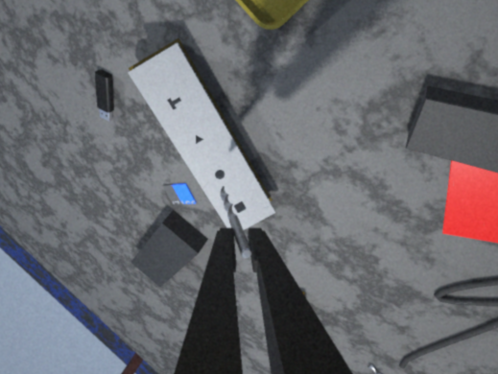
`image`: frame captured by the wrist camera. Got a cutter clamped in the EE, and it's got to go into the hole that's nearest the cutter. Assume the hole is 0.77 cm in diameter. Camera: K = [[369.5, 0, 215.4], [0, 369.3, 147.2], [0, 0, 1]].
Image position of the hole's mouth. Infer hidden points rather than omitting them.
(219, 174)
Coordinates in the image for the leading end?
(222, 189)
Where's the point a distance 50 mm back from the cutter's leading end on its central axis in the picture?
(236, 226)
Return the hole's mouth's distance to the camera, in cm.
28.1 cm
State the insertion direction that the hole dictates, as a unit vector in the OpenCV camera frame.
[-0.08, -0.29, 0.95]
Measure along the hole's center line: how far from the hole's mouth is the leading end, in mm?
27.4 mm
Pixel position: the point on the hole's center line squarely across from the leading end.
(223, 188)
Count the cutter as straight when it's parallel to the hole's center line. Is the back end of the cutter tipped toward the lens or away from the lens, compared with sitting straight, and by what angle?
Away from the lens, 2°
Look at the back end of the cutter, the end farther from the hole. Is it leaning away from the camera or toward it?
Away
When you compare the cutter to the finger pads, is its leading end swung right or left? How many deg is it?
Left, 8°
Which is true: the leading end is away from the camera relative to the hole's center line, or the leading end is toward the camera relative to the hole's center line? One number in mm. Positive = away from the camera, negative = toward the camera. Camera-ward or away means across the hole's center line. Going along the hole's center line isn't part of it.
0.6
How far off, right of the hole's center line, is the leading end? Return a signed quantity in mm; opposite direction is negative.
-0.7
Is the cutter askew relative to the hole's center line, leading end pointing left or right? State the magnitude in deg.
Left, 3°
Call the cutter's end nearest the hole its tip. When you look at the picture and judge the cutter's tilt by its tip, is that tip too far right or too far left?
The tip is too far left.
